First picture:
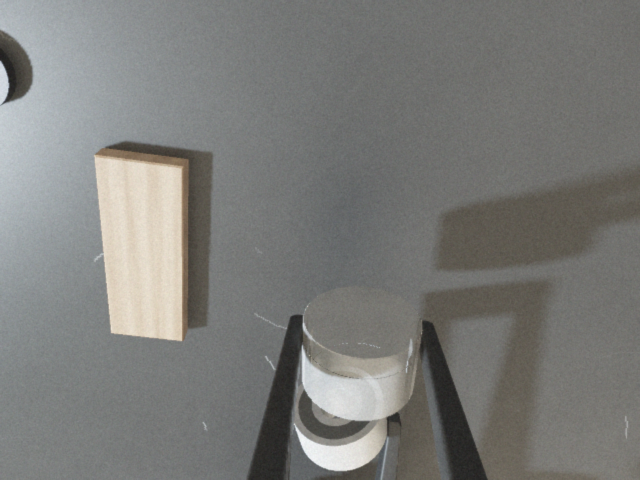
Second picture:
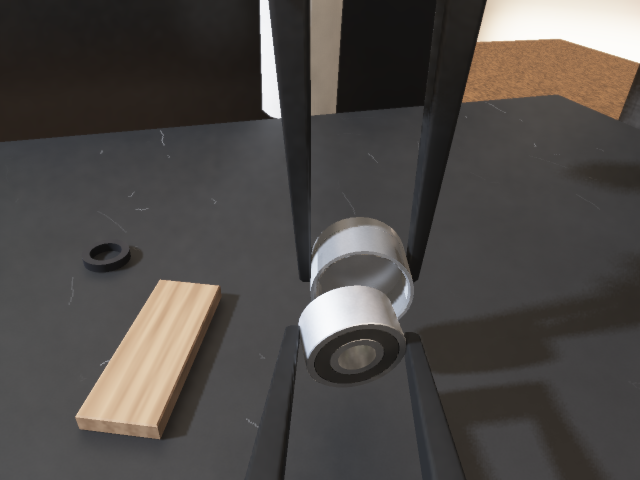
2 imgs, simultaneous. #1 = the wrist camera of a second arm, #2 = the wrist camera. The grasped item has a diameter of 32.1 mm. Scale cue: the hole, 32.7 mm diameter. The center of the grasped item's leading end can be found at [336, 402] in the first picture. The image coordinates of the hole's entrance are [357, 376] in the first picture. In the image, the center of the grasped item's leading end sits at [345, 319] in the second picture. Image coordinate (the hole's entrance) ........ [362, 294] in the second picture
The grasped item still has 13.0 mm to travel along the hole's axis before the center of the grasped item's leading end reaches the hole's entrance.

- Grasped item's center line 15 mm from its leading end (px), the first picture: [343, 427]
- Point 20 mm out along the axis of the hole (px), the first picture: [354, 419]
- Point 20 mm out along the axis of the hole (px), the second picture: [366, 332]
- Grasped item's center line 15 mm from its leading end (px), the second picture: [356, 356]
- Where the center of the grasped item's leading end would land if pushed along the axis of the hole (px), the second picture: [344, 295]
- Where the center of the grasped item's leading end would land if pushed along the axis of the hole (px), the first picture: [338, 374]

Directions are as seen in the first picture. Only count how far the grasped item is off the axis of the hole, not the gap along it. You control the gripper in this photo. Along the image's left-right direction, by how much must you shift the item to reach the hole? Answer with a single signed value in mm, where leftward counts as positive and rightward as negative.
-6 mm

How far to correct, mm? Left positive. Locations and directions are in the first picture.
-6 mm

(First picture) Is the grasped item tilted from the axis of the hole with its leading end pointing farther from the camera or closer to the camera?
Closer

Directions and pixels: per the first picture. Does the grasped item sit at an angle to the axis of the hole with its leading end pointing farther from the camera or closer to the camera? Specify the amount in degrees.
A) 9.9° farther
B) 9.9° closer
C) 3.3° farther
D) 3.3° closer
B

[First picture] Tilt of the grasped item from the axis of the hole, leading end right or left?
Left

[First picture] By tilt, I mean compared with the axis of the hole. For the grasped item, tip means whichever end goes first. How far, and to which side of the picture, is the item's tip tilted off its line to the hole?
10.3° to the left

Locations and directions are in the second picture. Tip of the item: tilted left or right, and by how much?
Left by 9.6°

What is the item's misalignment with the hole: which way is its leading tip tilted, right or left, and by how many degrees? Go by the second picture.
Left, 9.6 degrees
